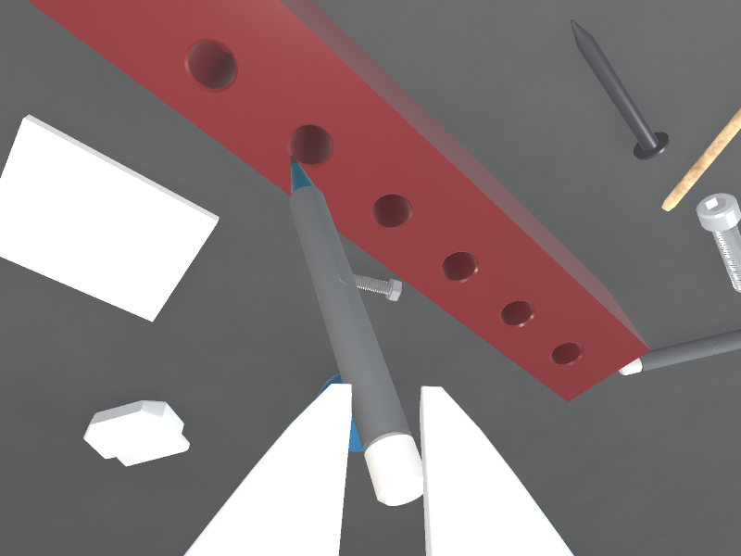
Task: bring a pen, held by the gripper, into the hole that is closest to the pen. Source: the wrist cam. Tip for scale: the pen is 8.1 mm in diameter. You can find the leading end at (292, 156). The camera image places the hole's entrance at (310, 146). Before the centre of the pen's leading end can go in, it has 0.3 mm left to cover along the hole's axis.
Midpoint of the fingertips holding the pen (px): (386, 398)
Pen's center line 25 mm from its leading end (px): (313, 220)
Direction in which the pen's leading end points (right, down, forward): [-0.28, -0.71, 0.64]
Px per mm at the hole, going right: 4.0
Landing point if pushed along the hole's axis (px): (292, 156)
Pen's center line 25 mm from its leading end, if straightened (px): (286, 204)
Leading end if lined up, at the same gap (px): (310, 146)
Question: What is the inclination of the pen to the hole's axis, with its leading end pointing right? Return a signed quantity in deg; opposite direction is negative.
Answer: -14.3
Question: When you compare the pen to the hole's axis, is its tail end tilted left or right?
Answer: Right
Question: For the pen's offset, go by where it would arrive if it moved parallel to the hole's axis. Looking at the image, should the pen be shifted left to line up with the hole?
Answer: No
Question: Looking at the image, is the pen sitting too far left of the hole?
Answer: Yes
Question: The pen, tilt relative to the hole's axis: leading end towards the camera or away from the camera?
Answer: Towards
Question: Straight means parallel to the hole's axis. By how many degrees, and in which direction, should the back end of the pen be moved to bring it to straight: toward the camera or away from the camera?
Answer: 9.3°, toward the camera
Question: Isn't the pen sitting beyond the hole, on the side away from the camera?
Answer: Yes
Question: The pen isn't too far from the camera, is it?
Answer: Yes, it is.
